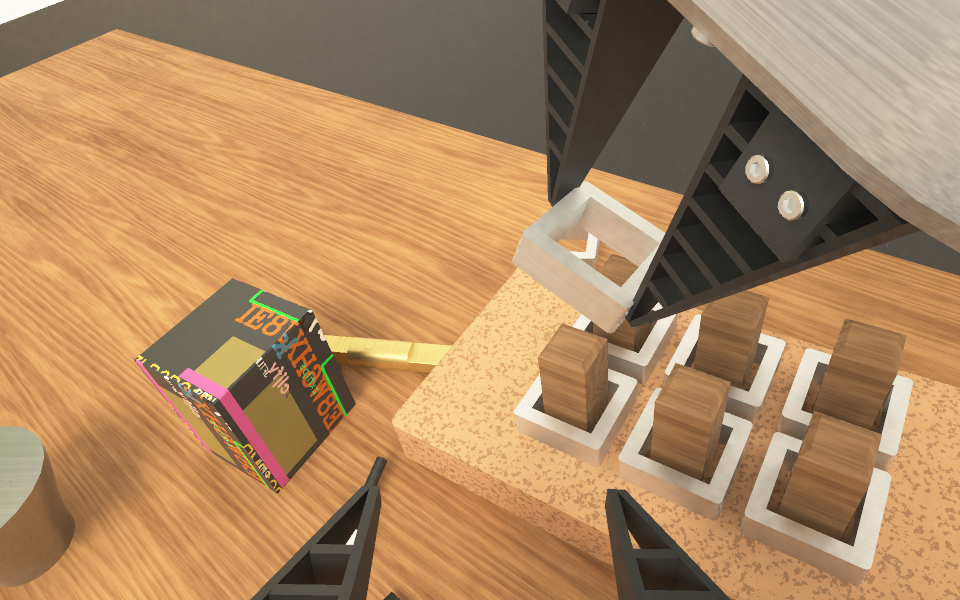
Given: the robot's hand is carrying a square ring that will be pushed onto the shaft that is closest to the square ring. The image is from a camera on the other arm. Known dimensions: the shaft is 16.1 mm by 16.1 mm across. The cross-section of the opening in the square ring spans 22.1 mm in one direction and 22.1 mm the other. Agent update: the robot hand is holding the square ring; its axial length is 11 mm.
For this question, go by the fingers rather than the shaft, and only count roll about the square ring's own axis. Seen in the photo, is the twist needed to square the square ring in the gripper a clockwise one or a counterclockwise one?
It's a clockwise twist.
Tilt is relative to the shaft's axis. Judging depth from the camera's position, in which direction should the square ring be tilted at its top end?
Away from the camera's position
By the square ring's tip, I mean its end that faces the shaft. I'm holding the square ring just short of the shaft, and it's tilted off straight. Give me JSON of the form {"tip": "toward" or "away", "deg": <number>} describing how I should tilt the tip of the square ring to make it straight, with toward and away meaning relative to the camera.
{"tip": "toward", "deg": 6}
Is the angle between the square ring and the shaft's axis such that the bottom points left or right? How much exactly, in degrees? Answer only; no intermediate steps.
Left, 22°
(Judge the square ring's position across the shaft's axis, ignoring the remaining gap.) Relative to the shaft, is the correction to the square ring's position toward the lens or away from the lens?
Away from the lens
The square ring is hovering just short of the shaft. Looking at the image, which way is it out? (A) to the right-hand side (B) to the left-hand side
A
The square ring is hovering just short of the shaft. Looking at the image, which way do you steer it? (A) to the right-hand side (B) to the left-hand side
B
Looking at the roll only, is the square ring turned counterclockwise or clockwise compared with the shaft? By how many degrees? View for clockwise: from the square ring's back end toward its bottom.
Clockwise, 4°
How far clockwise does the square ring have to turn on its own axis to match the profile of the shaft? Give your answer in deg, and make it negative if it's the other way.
-4
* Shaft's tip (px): [572, 343]
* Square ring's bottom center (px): [589, 266]
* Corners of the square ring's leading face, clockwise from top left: [509, 262], [572, 207], [664, 271], [610, 336]
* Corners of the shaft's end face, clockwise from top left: [564, 324], [598, 336], [581, 363], [546, 350]
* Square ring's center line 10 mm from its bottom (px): [603, 241]
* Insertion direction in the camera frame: [0.14, 0.71, 0.69]
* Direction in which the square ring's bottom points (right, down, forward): [-0.22, 0.61, 0.76]
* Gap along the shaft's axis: 35 mm
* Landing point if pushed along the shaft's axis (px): [592, 353]
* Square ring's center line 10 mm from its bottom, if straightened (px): [588, 237]
